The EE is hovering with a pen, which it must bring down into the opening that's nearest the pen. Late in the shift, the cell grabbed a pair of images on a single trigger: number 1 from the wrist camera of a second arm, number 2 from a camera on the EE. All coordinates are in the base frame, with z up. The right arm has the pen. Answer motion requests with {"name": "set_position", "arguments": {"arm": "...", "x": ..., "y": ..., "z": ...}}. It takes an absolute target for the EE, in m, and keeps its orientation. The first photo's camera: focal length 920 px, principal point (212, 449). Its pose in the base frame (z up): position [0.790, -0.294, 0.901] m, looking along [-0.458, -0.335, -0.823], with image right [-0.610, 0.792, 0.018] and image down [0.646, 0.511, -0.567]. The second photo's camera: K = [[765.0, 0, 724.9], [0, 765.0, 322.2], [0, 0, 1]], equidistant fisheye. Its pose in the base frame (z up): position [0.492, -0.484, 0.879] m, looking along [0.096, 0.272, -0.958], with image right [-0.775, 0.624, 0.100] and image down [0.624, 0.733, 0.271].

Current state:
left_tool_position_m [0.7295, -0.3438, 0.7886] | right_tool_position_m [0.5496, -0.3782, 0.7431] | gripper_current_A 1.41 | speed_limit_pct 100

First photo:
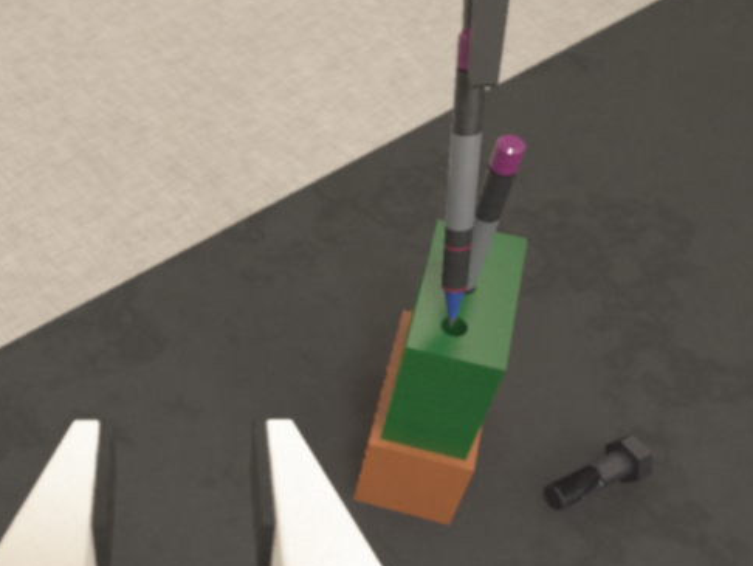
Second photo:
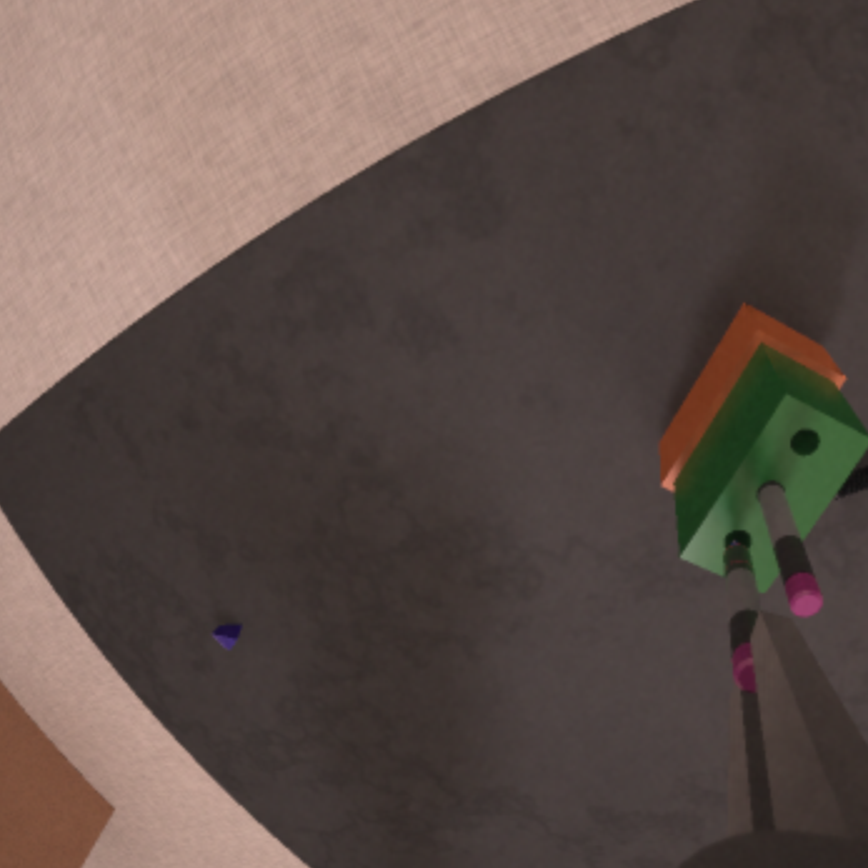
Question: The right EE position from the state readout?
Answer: [0.5496, -0.3782, 0.7431]

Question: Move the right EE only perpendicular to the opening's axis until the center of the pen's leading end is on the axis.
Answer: {"name": "set_position", "arguments": {"arm": "right", "x": 0.5489, "y": -0.3773, "z": 0.7431}}
